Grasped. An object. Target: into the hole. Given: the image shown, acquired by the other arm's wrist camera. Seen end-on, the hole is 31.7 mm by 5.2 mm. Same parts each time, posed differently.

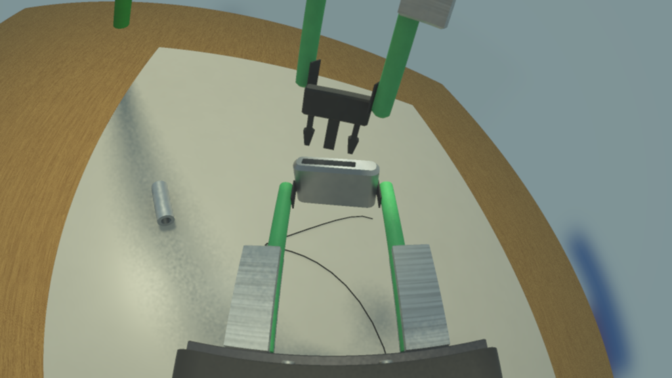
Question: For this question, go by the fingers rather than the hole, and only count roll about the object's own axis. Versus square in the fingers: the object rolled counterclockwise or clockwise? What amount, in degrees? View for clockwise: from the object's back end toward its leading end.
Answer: Counterclockwise, 23 deg
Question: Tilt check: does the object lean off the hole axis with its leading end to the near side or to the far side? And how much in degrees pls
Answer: Far side, 1 deg
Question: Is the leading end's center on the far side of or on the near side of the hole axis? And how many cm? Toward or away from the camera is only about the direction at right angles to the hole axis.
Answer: Far side, 0.3 cm
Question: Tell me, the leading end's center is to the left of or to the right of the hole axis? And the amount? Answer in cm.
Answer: 0.0 cm
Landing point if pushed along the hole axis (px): (329,159)
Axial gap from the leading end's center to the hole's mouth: 0.9 cm

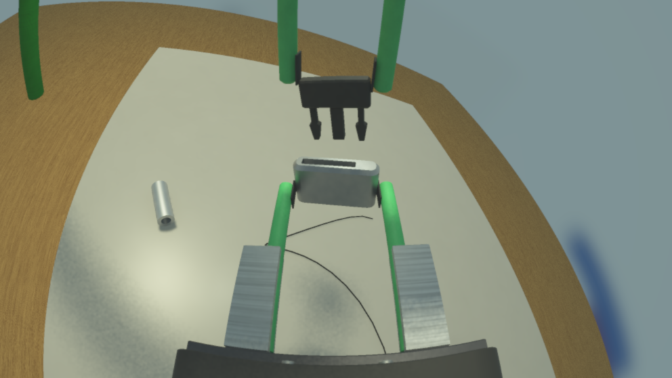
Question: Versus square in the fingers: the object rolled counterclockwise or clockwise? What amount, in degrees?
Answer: Clockwise, 3 deg
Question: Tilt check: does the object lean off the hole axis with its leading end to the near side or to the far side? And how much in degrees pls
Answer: 0 deg
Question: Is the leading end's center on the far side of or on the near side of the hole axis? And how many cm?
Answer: Far side, 0.2 cm
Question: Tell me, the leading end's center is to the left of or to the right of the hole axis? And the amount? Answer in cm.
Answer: Right, 0.6 cm
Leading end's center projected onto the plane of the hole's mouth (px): (339,160)
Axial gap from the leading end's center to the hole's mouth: 1.6 cm

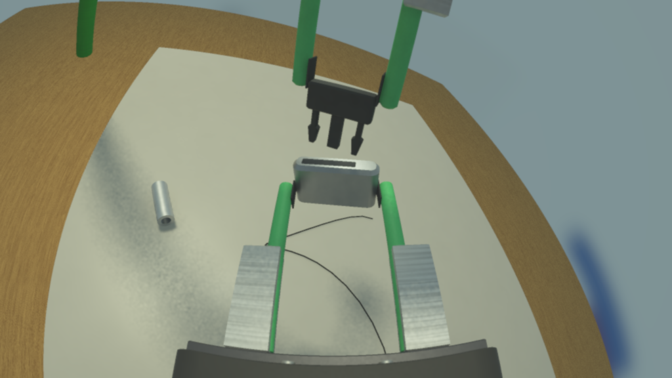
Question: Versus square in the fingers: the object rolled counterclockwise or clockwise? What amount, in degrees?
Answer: 0 deg
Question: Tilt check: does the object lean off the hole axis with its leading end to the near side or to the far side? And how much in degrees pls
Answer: Near side, 3 deg
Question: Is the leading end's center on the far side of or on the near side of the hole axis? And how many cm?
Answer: 0.0 cm
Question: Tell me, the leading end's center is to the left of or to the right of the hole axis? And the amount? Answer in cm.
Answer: Right, 0.3 cm
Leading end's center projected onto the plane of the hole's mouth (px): (333,162)
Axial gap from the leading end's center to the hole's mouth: 1.1 cm

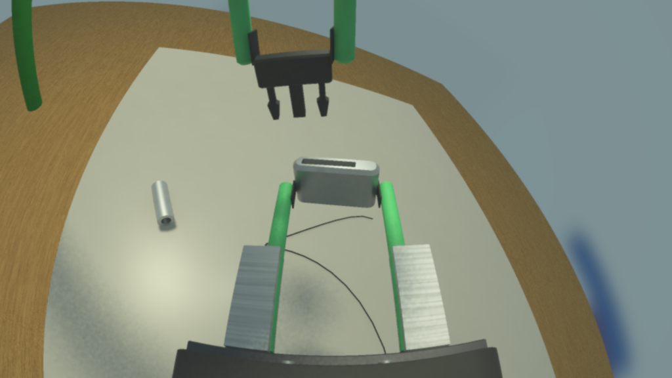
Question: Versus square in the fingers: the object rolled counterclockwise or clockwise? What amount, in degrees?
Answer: Counterclockwise, 9 deg
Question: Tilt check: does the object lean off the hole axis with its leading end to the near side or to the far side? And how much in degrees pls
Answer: Far side, 8 deg
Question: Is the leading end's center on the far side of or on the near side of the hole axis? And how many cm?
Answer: Far side, 0.3 cm
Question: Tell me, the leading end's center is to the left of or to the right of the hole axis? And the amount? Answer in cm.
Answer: Left, 1.4 cm
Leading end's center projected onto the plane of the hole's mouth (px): (304,161)
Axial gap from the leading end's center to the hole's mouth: 3.1 cm

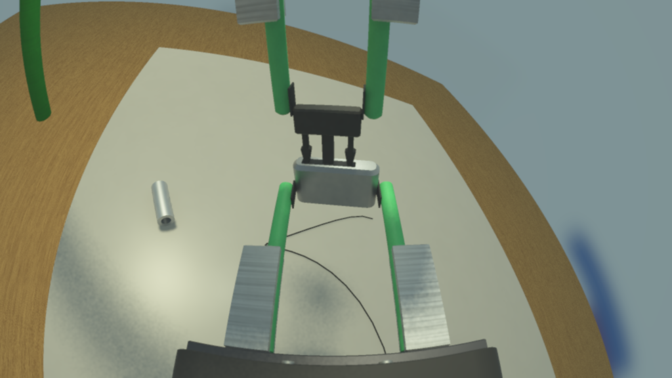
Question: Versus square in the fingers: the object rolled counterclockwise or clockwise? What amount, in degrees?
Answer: 0 deg
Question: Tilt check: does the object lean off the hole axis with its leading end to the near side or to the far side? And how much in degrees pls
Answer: 0 deg
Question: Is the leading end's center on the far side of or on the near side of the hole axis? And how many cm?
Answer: 0.0 cm
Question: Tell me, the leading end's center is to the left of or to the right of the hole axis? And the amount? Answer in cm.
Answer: 0.0 cm
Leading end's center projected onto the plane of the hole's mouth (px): (328,162)
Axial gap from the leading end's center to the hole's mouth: 0.1 cm

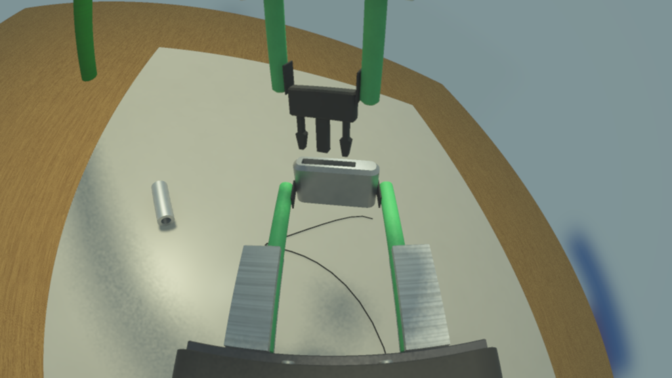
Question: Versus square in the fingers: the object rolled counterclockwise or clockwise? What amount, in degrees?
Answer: 0 deg
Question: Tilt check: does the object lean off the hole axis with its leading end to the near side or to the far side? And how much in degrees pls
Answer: Near side, 7 deg
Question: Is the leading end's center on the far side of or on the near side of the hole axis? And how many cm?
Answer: Near side, 0.5 cm
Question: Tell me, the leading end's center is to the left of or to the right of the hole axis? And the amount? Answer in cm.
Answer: Left, 0.3 cm
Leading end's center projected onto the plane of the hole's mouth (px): (324,168)
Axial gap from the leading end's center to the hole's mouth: 1.2 cm
